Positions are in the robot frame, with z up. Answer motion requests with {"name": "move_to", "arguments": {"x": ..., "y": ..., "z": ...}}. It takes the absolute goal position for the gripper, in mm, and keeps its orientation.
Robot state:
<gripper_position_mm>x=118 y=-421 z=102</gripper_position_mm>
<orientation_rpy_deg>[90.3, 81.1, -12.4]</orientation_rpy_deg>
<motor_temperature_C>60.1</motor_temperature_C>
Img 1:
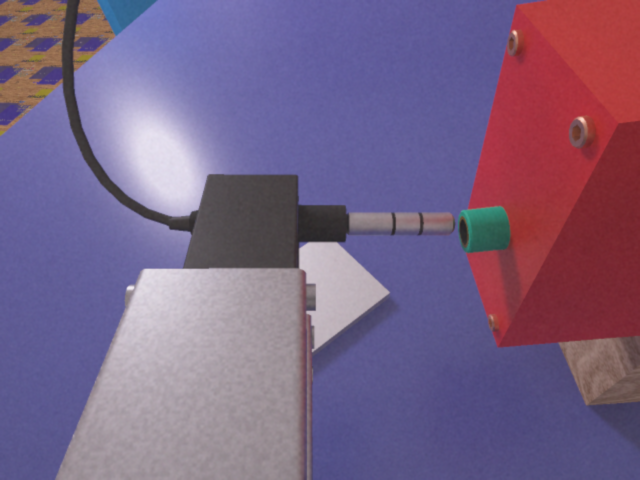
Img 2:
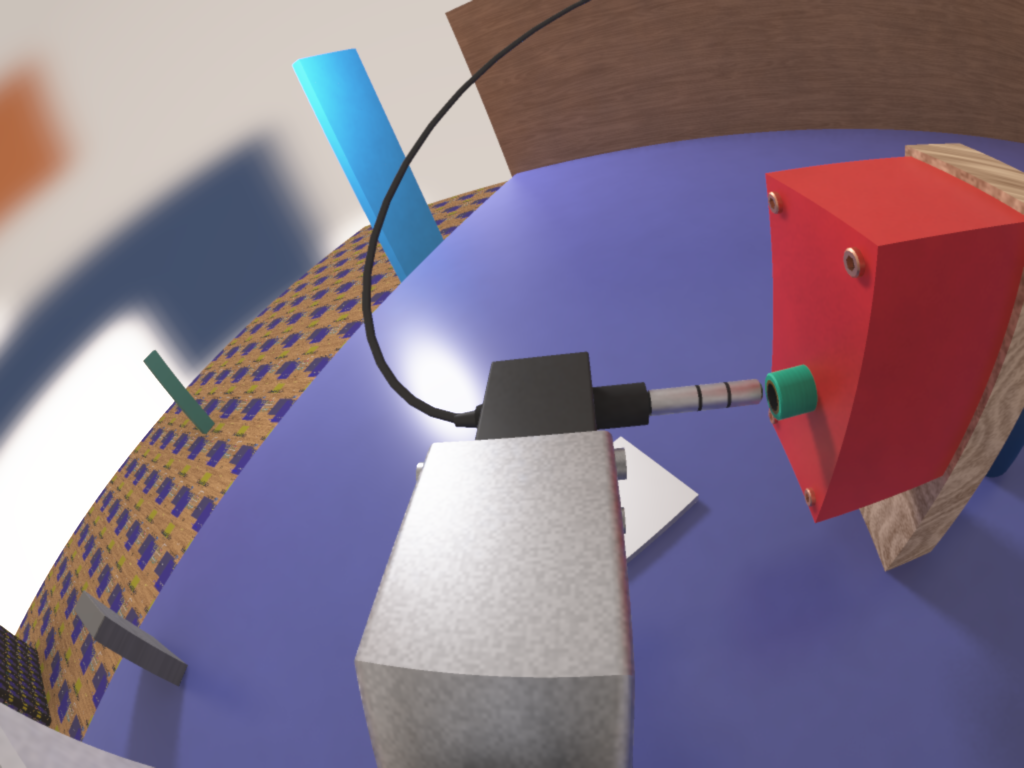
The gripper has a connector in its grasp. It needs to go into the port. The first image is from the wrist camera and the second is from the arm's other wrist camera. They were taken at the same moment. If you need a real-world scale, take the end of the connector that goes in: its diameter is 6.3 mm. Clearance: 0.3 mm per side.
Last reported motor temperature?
60.1 C
